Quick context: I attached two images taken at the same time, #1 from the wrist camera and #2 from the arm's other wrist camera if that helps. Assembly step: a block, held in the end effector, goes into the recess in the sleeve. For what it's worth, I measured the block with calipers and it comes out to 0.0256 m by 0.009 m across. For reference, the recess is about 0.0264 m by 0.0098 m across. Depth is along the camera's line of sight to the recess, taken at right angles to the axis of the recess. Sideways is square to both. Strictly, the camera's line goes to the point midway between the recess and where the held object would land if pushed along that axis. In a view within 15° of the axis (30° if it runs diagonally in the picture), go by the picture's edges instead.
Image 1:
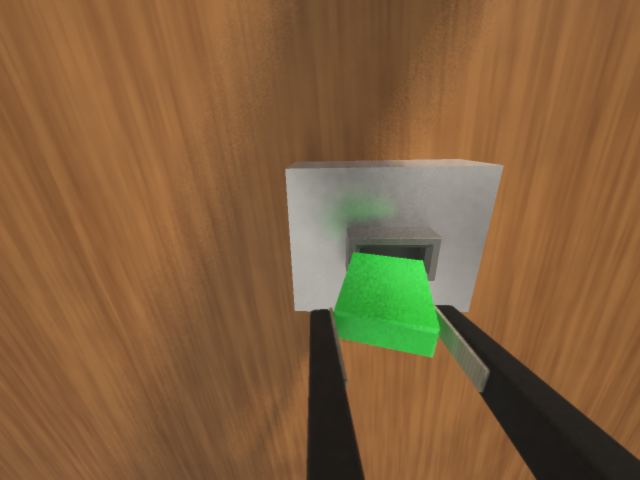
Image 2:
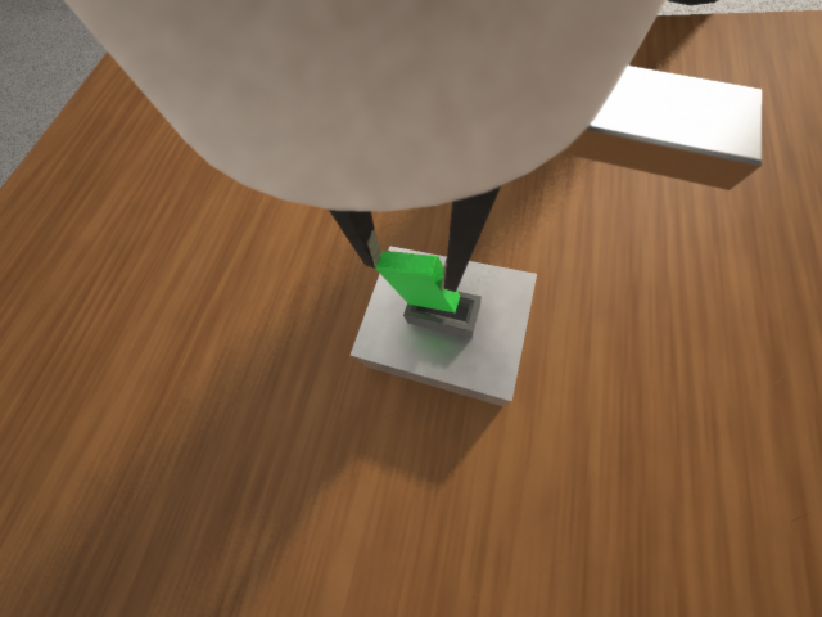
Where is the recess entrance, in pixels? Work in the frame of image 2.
(442, 305)
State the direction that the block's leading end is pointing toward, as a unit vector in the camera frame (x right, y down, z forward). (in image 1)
[0.26, -0.37, 0.89]
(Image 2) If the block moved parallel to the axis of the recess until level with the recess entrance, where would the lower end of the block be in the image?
(434, 304)
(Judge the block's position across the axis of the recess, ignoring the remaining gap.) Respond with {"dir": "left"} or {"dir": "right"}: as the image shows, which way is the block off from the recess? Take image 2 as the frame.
{"dir": "left"}
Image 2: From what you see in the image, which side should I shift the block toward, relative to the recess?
The right
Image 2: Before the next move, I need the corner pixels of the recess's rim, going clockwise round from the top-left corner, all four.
(420, 291), (469, 302), (465, 320), (414, 308)
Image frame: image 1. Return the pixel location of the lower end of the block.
(385, 265)
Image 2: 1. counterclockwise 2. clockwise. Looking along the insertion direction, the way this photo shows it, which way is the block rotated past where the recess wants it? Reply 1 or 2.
2
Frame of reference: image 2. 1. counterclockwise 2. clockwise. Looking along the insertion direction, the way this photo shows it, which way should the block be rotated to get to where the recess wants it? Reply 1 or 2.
1
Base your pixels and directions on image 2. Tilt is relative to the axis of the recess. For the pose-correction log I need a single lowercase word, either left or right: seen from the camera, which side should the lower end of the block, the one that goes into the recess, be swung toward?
left
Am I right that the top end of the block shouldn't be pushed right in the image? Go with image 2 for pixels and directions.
No
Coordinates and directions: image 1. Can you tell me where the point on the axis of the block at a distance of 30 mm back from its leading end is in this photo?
(383, 314)
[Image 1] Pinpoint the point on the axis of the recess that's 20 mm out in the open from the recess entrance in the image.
(407, 287)
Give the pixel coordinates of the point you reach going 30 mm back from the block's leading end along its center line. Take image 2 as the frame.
(412, 271)
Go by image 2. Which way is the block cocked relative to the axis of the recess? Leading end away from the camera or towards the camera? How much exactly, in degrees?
towards, 5.5 degrees
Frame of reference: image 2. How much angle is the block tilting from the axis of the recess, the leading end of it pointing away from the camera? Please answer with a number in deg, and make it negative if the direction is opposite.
-5.5
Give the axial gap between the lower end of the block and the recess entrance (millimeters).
4.4 mm
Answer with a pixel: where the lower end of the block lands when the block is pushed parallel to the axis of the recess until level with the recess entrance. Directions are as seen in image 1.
(383, 260)
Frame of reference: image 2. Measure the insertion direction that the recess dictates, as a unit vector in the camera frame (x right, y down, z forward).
[0.15, 0.35, 0.92]
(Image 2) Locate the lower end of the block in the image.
(433, 300)
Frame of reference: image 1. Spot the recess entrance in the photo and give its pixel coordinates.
(393, 260)
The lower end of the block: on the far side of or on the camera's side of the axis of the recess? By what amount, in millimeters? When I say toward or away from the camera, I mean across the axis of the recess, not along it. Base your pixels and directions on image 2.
far side, 1.7 mm
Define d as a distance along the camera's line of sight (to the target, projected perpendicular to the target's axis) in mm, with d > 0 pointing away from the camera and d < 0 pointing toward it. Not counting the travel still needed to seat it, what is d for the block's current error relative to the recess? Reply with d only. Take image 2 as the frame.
1.7
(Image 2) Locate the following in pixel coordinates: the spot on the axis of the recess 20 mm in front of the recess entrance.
(439, 289)
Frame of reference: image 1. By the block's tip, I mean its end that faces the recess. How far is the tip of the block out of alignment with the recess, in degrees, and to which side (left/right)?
11.8 degrees, right
